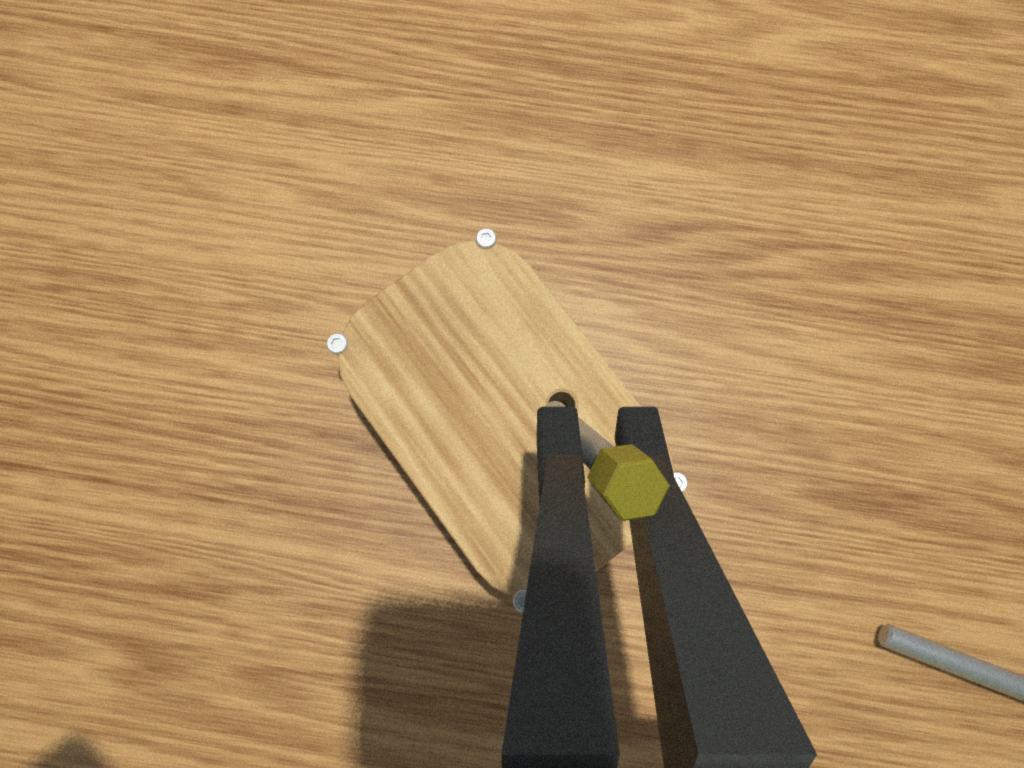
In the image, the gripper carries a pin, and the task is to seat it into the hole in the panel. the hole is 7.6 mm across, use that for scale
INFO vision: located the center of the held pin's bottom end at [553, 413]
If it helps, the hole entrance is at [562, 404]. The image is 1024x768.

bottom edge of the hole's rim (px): [562, 418]
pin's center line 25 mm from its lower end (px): [578, 435]
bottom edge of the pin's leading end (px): [553, 423]
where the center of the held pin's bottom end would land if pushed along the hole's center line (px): [551, 417]
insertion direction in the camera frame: [0.00, 0.16, 0.99]
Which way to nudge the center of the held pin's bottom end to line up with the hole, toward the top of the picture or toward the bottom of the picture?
up
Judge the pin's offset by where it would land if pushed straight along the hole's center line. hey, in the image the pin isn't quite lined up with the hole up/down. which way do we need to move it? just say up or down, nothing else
up
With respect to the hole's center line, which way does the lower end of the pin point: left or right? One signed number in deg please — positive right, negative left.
-8.9
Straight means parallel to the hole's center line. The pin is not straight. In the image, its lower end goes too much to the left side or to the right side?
left
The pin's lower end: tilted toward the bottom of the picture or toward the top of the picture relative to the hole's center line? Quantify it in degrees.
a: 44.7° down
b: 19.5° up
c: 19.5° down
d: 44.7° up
b
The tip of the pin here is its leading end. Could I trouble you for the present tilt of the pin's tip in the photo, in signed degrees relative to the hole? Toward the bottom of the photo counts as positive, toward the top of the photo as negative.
-19.5°
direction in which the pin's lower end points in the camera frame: [-0.16, -0.18, 0.97]
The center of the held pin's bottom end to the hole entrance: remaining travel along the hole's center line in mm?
Can't tell exactly when looking along the axis: roughly 4 to 24 mm. A look from the side would settle it.
